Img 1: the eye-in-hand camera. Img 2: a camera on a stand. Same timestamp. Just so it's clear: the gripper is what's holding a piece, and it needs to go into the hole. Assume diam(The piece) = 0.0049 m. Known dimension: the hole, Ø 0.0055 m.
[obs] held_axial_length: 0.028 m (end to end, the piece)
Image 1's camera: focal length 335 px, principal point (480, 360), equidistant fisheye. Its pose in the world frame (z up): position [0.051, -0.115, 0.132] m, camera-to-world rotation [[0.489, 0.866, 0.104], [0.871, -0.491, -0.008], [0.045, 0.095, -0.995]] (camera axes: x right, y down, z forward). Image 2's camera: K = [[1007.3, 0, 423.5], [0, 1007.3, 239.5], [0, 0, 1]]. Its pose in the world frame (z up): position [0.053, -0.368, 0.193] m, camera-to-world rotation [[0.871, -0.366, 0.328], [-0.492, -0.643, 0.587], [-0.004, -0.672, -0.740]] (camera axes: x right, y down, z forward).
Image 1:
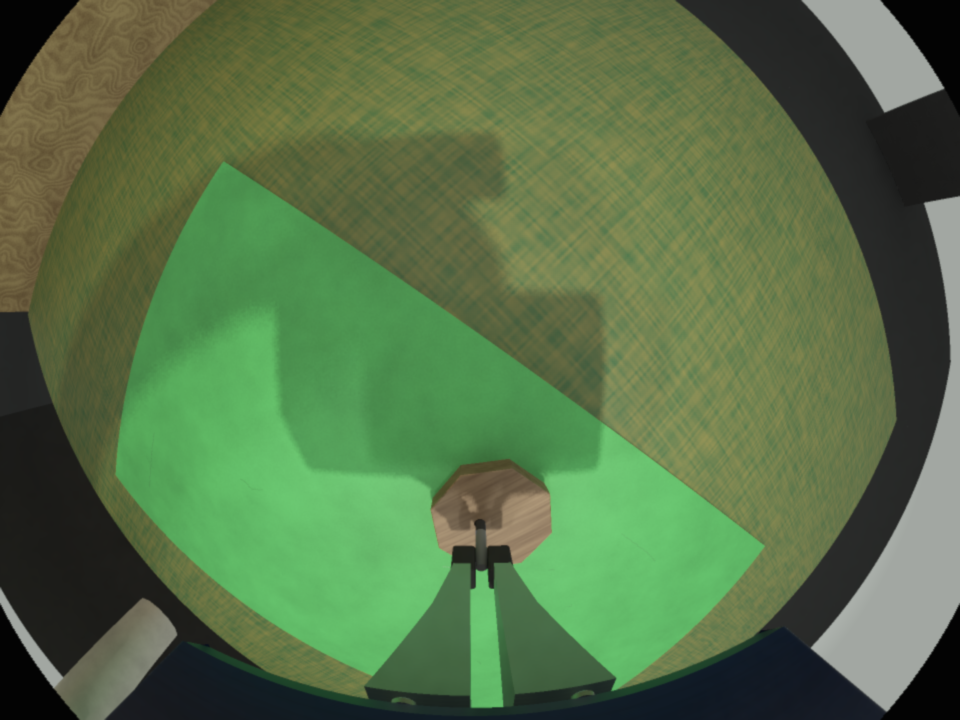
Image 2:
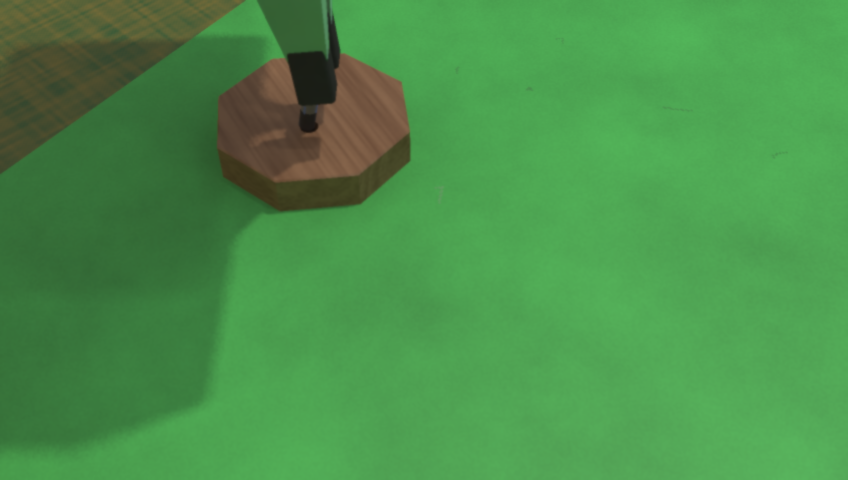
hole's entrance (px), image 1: (479, 523)
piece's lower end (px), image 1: (480, 523)
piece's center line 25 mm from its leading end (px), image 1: (481, 562)
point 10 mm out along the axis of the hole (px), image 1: (480, 535)
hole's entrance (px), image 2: (309, 126)
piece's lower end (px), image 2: (306, 124)
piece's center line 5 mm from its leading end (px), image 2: (308, 112)
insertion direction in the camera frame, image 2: [0.00, 0.67, 0.74]
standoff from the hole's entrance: 1 mm
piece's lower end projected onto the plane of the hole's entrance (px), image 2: (307, 126)
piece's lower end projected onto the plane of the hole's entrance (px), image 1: (480, 522)
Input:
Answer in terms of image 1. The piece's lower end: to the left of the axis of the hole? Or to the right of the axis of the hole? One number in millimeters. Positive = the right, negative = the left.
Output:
0
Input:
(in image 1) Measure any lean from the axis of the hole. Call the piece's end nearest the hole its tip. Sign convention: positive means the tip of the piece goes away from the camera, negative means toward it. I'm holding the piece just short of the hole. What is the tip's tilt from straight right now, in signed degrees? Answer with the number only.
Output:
-10
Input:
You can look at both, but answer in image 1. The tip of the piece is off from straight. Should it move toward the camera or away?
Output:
away
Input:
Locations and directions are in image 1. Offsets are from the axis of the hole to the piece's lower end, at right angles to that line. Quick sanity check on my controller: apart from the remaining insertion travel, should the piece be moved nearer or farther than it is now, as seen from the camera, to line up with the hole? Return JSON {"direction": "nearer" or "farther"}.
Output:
{"direction": "farther"}
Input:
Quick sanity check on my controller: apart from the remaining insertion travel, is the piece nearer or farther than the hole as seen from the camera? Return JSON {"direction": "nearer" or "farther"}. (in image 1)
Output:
{"direction": "nearer"}
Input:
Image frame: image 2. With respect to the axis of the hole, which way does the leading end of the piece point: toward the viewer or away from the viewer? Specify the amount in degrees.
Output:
away, 3°
